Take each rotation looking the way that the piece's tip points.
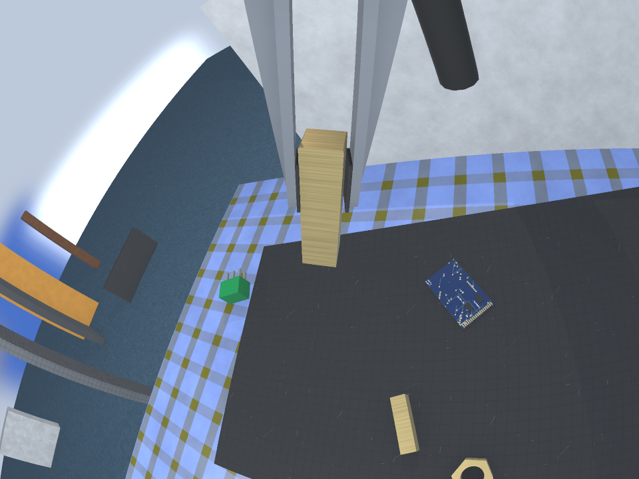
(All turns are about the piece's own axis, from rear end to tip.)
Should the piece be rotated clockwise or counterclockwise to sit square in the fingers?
Counterclockwise
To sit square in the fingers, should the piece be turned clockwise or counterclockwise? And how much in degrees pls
Counterclockwise, 9.4°
